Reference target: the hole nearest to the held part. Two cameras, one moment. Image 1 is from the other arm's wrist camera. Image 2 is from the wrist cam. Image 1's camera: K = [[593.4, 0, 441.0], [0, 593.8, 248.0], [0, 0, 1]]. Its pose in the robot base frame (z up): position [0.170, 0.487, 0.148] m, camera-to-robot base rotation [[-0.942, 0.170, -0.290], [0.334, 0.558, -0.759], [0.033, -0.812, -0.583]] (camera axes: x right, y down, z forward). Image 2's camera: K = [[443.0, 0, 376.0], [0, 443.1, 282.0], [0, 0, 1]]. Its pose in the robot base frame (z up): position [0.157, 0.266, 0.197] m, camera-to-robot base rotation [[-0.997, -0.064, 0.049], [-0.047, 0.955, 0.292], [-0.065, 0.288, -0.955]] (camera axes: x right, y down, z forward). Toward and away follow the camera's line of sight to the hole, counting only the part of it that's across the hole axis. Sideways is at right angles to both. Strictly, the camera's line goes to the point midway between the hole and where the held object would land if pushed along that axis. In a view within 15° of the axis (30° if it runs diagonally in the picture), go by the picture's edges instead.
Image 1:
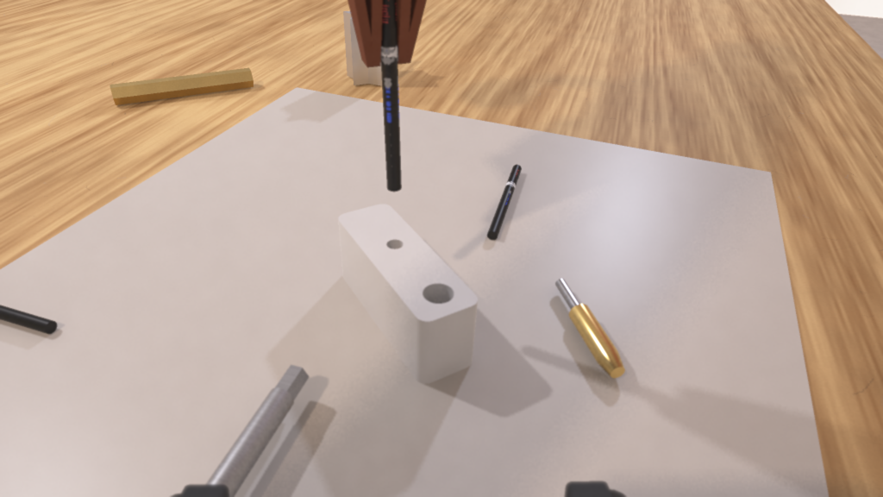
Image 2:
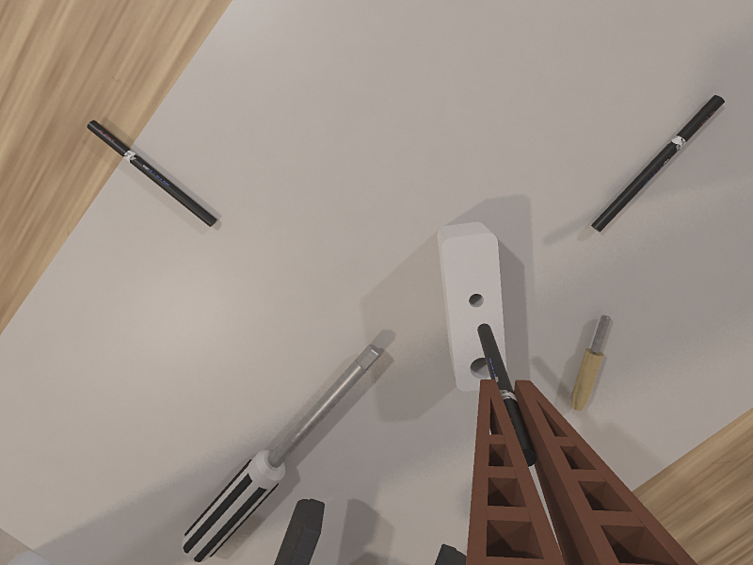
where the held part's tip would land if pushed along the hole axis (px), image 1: [395, 248]
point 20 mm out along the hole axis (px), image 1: [394, 194]
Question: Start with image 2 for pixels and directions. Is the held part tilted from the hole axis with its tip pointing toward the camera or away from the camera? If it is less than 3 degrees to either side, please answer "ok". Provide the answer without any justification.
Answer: ok
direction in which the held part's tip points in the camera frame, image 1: [-0.02, 0.79, 0.62]
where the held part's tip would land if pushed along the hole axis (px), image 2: [474, 306]
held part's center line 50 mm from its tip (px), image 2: [511, 415]
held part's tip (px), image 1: [394, 187]
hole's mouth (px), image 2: [476, 300]
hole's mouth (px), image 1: [394, 244]
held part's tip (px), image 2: [484, 329]
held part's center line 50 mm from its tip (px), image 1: [388, 30]
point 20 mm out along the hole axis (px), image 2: [484, 318]
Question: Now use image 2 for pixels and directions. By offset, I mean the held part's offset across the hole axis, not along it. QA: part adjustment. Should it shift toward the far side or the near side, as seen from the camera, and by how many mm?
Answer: Near side, 1.9 mm
